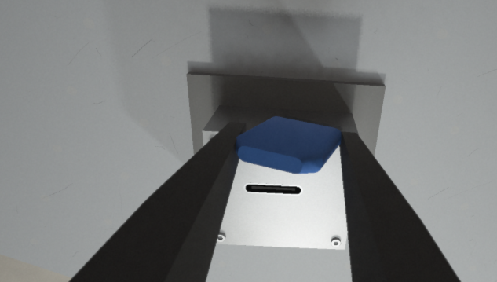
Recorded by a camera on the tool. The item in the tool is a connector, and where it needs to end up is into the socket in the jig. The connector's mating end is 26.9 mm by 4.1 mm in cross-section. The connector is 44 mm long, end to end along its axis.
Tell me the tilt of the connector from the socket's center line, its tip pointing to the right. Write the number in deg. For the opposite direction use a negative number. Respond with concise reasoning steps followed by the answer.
Tip at (311, 125)
30 mm back along its center line: (285, 146)
If it were straight, that would be at (312, 160)
The difference has a component of 28.1 px to the left
At about 2.97 px/mm, that's 28.1 / 2.97 = 9.5 mm
Its rear end leans asin(9.5 / 30) = 18° that way, so its tip points to the right
=> 18
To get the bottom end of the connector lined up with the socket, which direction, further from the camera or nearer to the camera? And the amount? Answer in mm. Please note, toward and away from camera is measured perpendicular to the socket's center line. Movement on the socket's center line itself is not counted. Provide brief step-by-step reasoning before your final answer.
Tip at (311, 125), socket at (273, 189)
Gap along the axis ≈ 10.7 mm
Pushed straight in, it lands at (311, 115)
Its miss has a component of 76.2 px nearer to the camera
Scale that way ≈ 1.89 px/mm
Offset = 76.2 / 1.89 = 40.3 mm
=> Further, 40.3 mm
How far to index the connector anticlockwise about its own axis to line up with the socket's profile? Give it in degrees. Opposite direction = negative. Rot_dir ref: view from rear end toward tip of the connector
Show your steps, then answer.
Across its tip, its midline runs from (282, 119) to (342, 131)
Matched to the socket, that would run from (282, 120) to (342, 130)
So it's rolled about 2° clockwise
=> 2
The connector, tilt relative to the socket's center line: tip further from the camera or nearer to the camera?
Further
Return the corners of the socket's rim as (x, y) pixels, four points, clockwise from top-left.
(245, 183), (301, 186), (300, 194), (245, 191)
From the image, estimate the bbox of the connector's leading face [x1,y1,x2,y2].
[281, 114, 343, 136]
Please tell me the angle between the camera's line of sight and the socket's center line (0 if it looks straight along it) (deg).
34°
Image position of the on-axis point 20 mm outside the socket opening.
(269, 214)
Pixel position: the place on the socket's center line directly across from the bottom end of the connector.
(271, 202)
